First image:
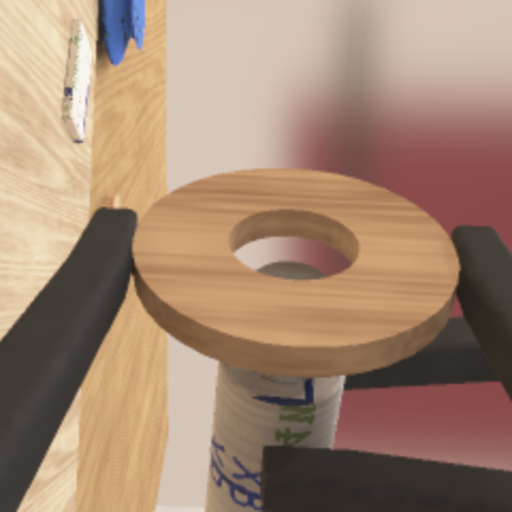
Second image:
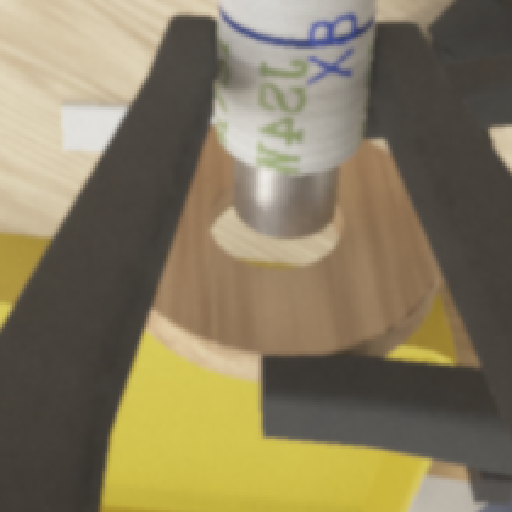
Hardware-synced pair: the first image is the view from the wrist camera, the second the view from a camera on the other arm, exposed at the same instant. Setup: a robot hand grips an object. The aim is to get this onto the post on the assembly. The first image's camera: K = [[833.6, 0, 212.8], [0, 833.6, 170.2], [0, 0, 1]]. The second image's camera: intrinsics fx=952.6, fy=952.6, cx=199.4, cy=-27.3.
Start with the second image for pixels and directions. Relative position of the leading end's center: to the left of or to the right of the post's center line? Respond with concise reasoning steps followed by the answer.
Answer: Leading end at (275, 218), post at (283, 212)
Gap along the axis ≈ 1.4 mm
Pushed straight on, it lands at (275, 211)
Its miss has a component of 8.5 px to the left
Scale that way ≈ 5.83 px/mm
Offset = 8.5 / 5.83 = 1.5 mm
Answer: left

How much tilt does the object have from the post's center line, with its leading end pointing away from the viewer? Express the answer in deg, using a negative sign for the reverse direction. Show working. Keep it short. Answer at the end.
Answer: Leading end at (275, 218)
10 mm back along its center line: (273, 259)
If it were straight, that would be at (272, 261)
The difference has a component of 1.8 px away from the viewer
At about 4.02 px/mm, that's 1.8 / 4.02 = 0.4 mm
Its tail end leans asin(0.4 / 10) = 2° that way, so its leading end points toward the viewer
Answer: -2

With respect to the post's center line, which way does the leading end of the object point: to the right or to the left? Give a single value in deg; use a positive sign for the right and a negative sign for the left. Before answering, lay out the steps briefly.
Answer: Leading end at (275, 218)
10 mm back along its center line: (273, 259)
If it were straight, that would be at (272, 261)
The difference has a component of 0.7 px to the right
At about 5.64 px/mm, that's 0.7 / 5.64 = 0.1 mm
Its tail end leans asin(0.1 / 10) = 1° that way, so its leading end points to the left
Answer: -1

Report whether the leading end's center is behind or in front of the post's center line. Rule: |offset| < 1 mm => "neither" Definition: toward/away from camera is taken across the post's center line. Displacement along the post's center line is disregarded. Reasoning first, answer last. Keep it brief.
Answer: The second image: leading end at (275, 218), post at (283, 212)
The first image: leading end at (291, 270), post at (292, 281)
Let g be the gap along the axis, d the offset away from the second image's camera, and s the offset to the right in the second image
s ≈ -1.5 mm
In the second image it looks 1.0 mm out along the axis: 0.76 g - 0.65 d = 1.0
In the first image it looks -0.5 mm across the axis (right is positive): -0.98 d + 0.22 s = -0.5
Solving: g = 1.5 mm, d = 0.2 mm
Answer: neither
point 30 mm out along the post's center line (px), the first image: (313, 129)
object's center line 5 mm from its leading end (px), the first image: (293, 247)
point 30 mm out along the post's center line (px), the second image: (276, 338)
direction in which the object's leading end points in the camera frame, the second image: [-0.01, -0.87, -0.49]
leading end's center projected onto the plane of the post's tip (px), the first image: (290, 277)

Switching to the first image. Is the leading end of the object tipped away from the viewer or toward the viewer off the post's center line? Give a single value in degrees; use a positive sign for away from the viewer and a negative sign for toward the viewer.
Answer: 1

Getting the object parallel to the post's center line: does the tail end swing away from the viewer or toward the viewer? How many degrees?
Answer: away, 1°
